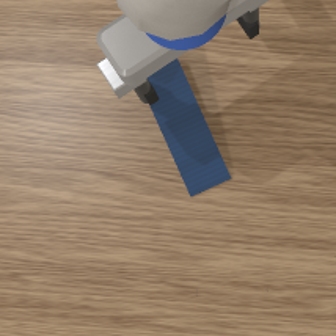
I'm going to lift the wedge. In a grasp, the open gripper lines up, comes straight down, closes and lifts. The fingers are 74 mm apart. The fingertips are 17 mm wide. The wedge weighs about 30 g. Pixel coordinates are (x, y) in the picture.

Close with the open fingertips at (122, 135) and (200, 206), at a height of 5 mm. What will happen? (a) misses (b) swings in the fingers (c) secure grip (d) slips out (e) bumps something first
d
